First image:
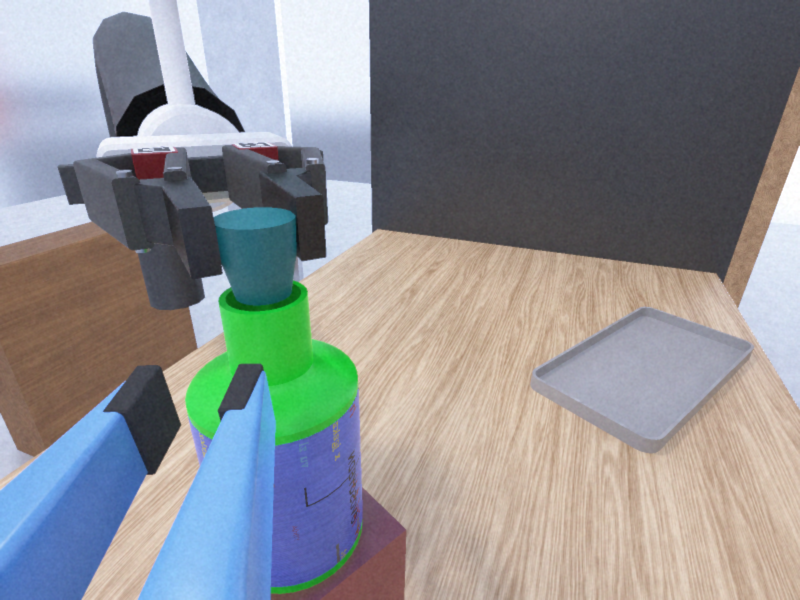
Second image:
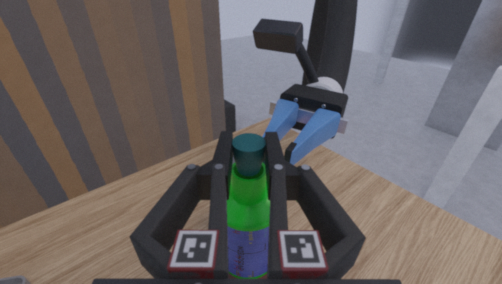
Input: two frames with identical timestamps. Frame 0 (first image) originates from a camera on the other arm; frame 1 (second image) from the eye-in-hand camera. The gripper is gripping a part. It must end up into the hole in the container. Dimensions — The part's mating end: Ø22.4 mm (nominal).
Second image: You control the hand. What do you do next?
It's lined up and straight, so slide it straight in.
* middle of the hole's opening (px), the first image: [263, 294]
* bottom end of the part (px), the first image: [263, 293]
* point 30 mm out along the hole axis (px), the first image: [251, 200]
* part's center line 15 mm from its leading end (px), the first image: [258, 248]
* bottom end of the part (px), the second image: [248, 168]
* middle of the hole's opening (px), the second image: [248, 169]
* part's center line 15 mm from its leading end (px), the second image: [248, 152]
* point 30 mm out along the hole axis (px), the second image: [248, 135]
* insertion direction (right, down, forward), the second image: [-0.01, 0.83, 0.56]
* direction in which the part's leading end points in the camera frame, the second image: [-0.01, 0.83, 0.56]
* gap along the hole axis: 0.5 mm
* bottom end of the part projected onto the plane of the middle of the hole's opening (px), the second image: [248, 169]
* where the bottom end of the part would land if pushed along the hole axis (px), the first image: [263, 294]

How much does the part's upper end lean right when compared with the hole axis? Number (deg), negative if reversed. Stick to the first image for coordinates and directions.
0

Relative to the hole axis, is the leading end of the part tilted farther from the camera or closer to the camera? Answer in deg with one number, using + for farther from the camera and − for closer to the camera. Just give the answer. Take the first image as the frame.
0
